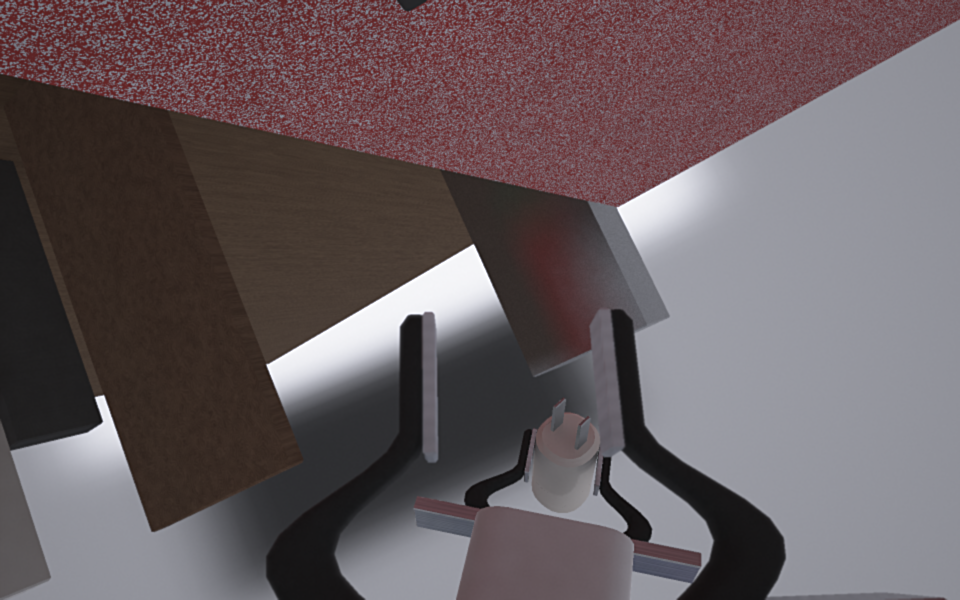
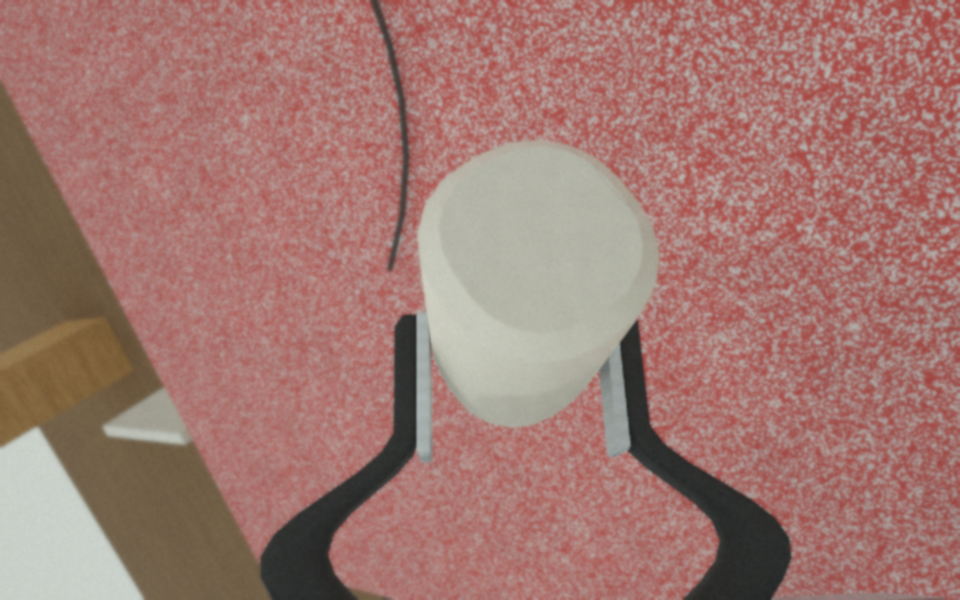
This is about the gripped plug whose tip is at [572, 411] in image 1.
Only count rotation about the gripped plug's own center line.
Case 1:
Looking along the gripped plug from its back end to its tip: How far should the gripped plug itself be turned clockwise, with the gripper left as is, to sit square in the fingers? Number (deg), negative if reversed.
31.9

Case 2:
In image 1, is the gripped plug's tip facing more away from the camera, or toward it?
Toward

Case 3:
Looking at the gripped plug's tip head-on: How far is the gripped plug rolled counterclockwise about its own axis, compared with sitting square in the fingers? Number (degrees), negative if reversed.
-31.9

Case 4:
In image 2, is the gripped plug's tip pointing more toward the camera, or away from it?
Away

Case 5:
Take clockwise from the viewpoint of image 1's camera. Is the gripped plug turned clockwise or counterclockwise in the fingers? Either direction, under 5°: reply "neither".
Clockwise

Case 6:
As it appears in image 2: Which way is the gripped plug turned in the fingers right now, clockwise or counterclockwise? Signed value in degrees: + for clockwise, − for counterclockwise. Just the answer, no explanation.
-31.9
